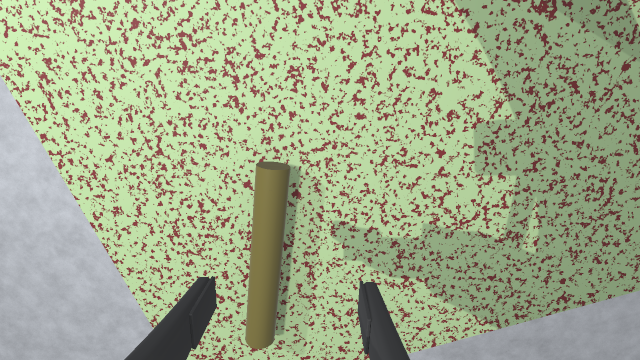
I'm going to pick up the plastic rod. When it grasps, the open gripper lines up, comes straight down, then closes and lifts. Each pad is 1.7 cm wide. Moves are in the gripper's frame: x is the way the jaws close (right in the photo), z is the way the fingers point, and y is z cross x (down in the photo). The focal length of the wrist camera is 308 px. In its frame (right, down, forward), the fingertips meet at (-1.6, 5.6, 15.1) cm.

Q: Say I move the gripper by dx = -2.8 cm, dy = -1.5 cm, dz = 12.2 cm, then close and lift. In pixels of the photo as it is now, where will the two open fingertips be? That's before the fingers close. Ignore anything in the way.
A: (229, 187) and (311, 189)

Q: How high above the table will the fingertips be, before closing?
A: 2.7 cm

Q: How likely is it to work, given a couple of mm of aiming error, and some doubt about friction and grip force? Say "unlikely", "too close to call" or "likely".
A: unlikely

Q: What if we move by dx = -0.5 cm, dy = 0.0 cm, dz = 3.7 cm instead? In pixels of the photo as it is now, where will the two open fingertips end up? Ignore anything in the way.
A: (228, 253) and (344, 257)

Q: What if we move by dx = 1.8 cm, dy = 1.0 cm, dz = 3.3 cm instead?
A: (265, 272) and (381, 275)

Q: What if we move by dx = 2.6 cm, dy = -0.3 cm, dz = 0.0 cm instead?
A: (268, 287) and (411, 292)

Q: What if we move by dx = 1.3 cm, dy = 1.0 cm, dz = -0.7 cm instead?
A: (238, 320) and (385, 324)

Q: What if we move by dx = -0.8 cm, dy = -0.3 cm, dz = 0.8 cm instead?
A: (205, 277) and (341, 281)

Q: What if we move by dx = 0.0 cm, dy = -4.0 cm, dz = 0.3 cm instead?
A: (212, 214) and (363, 219)

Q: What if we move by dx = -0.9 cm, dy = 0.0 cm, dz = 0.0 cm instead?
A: (198, 290) and (341, 295)
